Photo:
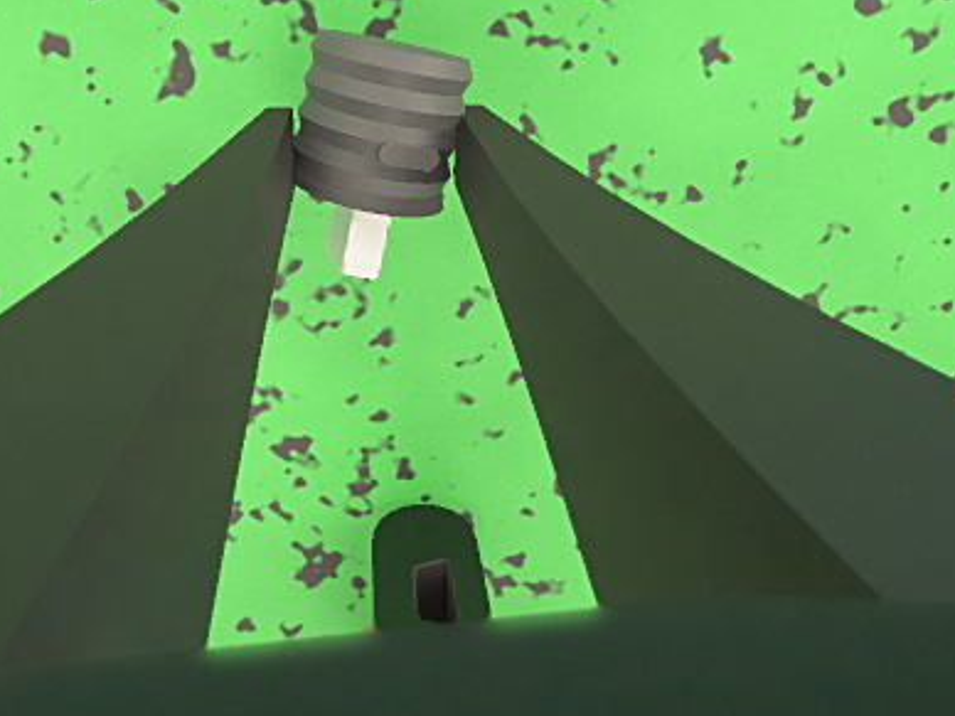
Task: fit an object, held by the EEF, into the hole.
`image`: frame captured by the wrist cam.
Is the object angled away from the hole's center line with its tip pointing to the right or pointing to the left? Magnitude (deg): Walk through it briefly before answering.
Tip at (349,262)
30 mm back along its center line: (384,89)
If it were straight, that would be at (345,88)
The difference has a component of 38.9 px to the right
At about 6.24 px/mm, that's 38.9 / 6.24 = 6.2 mm
Its back end leans asin(6.2 / 30) = 12° that way, so its tip points to the left
So: 12° left
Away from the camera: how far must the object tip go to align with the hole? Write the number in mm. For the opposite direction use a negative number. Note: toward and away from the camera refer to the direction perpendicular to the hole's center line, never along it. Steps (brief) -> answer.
Tip at (349,262), hole at (434,591)
Gap along the axis ≈ 69.9 mm
Pushed straight in, it lands at (356,594)
Its miss has a component of 4.1 px nearer to the camera
Scale that way ≈ 4.29 px/mm
Offset = 4.1 / 4.29 = 1.0 mm
So: 1.0
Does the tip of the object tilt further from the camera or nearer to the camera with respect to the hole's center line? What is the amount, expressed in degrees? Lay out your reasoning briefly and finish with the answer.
If it were straight, the object would be seen about 66° from end-on
It's seen about 70° from end-on
Its back end leans 70 - 66 = 4° further from the camera, so its tip points nearer to the camera
So: 4° nearer
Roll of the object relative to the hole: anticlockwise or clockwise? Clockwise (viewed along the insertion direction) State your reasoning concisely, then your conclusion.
Across its tip, its midline runs from (333,261) to (365,264)
Matched to the hole, that would run from (332,259) to (365,265)
So it's rolled about 17° anticlockwise
So: Anticlockwise
